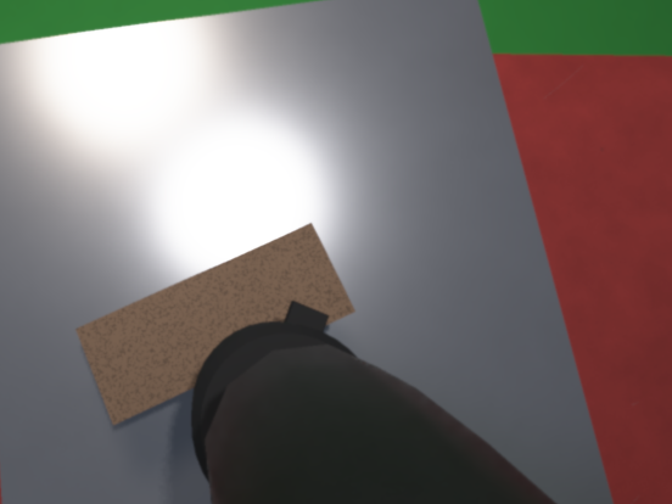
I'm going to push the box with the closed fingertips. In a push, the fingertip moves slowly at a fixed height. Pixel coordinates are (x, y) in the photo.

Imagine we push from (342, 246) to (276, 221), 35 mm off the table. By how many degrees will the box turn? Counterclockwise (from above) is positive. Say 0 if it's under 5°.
16
